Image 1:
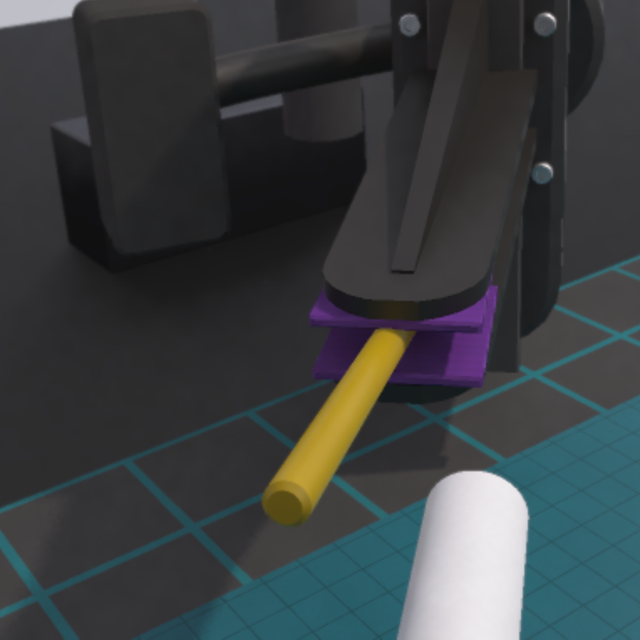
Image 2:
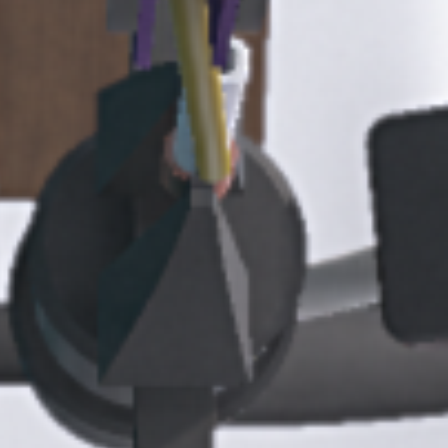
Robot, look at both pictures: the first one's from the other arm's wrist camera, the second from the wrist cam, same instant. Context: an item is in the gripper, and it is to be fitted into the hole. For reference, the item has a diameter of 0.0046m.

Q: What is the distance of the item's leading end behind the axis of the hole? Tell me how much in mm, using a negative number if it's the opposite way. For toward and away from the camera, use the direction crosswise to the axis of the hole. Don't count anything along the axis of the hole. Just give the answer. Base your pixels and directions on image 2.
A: -17
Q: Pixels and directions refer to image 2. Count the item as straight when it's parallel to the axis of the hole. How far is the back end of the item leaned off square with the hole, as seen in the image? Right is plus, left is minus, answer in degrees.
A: -8.9°
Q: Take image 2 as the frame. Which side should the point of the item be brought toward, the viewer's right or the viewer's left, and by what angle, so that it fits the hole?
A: The viewer's left, 8.9°
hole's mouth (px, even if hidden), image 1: (477, 511)
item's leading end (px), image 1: (284, 507)
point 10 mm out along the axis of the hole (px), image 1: (486, 446)
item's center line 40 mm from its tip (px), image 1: (381, 354)
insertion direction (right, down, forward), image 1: [-0.17, 0.38, -0.91]
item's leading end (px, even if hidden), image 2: (214, 168)
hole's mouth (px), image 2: (218, 58)
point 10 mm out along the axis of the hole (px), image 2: (225, 22)
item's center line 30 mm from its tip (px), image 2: (197, 53)
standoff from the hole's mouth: 0 mm
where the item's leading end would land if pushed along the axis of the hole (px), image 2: (214, 170)
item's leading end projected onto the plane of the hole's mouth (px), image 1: (283, 510)
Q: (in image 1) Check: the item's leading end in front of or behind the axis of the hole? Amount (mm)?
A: behind, 6 mm
